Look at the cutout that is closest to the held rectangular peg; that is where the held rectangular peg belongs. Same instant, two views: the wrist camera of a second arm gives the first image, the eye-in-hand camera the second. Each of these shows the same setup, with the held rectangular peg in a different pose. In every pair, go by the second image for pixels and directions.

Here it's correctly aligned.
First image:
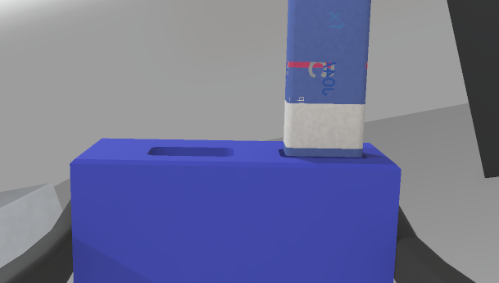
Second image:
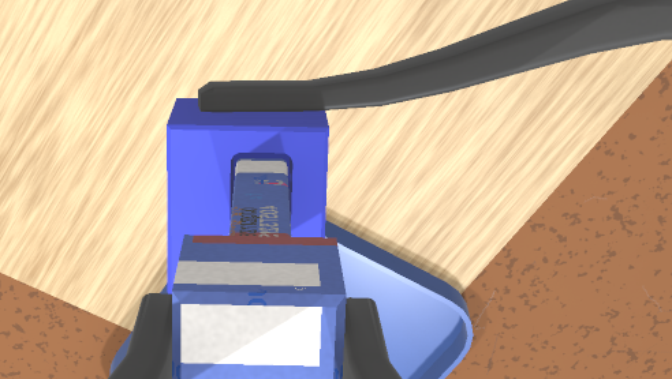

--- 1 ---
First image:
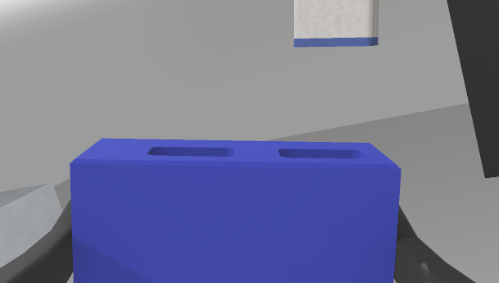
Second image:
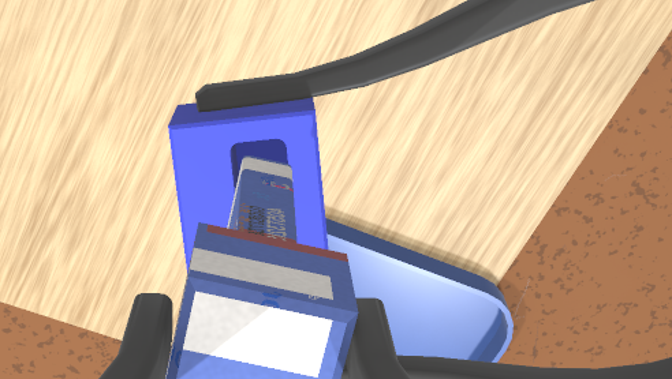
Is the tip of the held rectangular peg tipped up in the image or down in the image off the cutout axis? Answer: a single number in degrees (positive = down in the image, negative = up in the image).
-1.9
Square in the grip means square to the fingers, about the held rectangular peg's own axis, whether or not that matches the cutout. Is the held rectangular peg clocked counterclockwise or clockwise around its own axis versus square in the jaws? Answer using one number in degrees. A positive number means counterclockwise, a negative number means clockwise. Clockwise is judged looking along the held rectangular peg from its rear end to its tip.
-11.5
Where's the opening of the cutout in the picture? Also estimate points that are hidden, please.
(261, 182)
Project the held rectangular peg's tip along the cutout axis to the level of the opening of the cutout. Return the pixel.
(260, 173)
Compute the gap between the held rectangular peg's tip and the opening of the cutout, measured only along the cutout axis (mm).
18

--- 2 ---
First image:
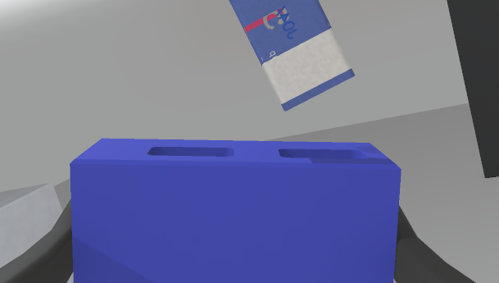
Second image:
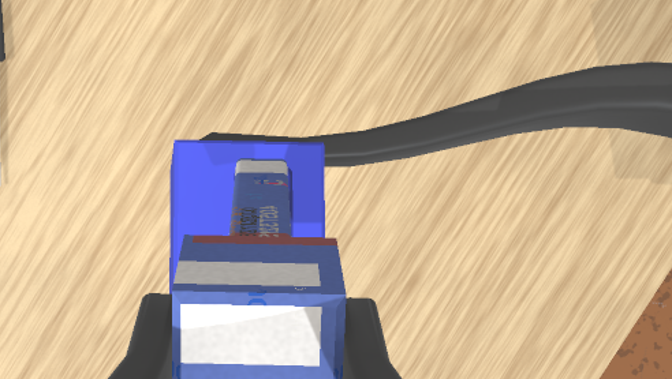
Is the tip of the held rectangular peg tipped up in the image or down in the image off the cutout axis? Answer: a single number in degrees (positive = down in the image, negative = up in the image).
-28.1
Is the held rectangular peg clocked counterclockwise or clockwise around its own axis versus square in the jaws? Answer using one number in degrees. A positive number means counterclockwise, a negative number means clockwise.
0.0
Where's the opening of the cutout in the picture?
(263, 206)
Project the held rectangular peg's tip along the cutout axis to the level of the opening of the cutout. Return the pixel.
(254, 211)
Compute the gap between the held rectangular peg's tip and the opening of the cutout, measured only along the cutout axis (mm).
10

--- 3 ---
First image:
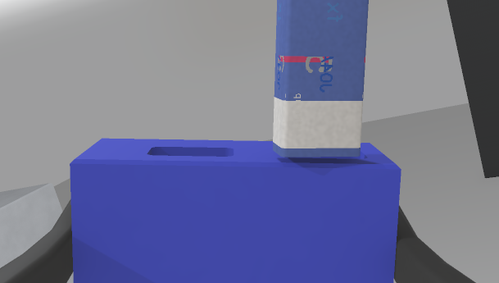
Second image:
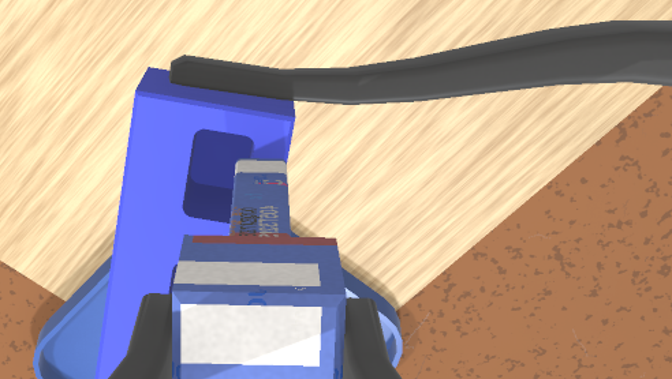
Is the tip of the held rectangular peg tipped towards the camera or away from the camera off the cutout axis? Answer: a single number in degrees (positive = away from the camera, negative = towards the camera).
0.0
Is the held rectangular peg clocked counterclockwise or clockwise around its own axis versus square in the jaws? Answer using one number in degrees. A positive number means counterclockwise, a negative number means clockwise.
0.0
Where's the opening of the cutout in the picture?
(218, 177)
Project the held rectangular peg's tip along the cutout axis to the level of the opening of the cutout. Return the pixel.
(260, 195)
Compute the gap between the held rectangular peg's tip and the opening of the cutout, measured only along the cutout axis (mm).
1
